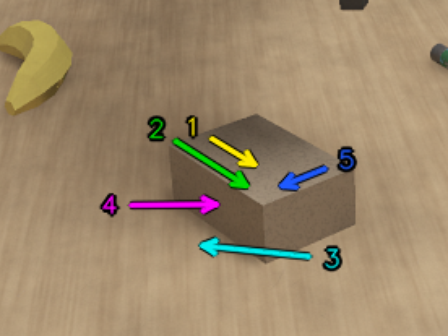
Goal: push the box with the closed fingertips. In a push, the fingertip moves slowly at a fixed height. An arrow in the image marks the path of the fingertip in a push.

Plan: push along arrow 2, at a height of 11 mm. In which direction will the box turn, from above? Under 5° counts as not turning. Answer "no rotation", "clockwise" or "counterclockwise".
no rotation
